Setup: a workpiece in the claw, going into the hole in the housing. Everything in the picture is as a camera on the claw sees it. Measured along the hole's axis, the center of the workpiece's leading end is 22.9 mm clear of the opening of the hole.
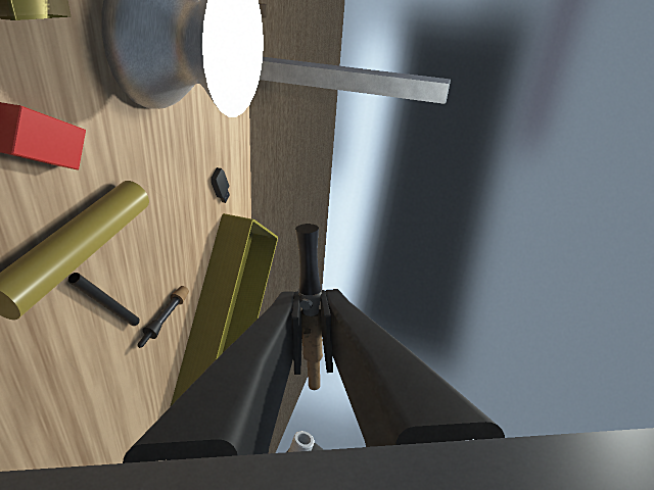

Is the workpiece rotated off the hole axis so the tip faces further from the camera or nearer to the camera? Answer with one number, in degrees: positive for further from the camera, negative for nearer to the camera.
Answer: +7
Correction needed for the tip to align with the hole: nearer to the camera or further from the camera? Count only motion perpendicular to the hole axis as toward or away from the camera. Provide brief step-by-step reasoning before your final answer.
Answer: Tip at (314, 386), hole at (304, 438)
Gap along the axis ≈ 22.9 mm
Pushed straight in, it lands at (299, 426)
Its miss has a component of 9.4 px further from the camera
Scale that way ≈ 1.81 px/mm
Offset = 9.4 / 1.81 = 5.2 mm
=> nearer
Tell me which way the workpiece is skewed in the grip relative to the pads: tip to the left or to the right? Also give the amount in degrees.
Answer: 0°
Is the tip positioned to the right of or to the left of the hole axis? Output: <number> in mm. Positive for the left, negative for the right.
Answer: +3.7
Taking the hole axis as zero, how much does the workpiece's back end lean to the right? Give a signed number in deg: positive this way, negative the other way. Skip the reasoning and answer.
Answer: -17
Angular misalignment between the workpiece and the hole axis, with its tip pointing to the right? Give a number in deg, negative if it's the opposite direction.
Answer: +17
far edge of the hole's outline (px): (306, 433)
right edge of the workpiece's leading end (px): (320, 387)
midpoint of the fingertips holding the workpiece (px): (310, 312)
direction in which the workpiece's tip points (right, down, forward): [0.02, 0.90, 0.44]
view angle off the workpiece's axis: 46°
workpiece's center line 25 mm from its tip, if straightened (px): (332, 336)
